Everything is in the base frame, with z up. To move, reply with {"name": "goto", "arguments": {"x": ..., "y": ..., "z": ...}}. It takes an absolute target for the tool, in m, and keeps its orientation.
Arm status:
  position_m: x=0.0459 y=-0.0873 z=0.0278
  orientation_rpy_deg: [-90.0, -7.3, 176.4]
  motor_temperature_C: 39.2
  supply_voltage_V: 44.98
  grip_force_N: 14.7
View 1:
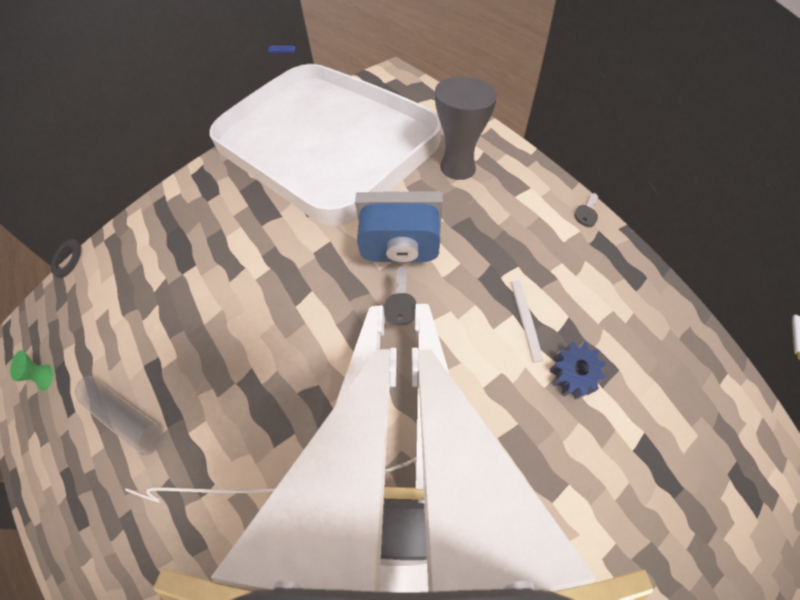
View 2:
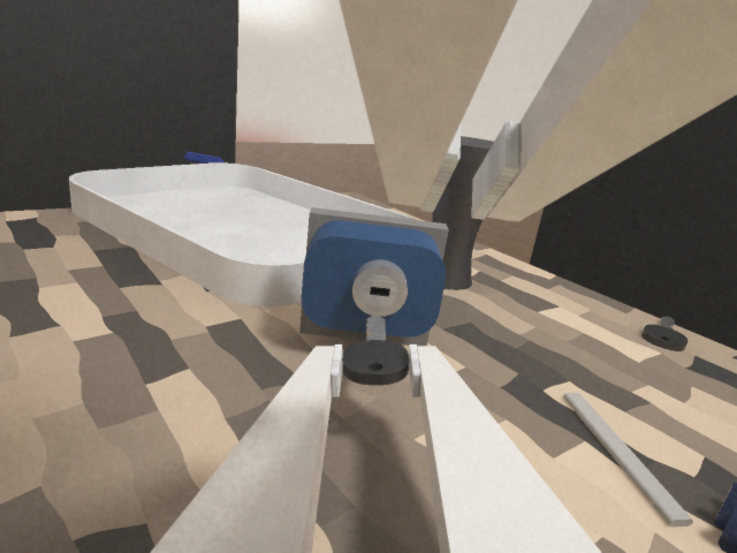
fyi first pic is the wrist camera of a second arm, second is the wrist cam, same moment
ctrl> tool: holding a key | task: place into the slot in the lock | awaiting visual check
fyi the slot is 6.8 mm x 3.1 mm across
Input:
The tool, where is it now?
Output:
x=0.0459 y=-0.0873 z=0.0278
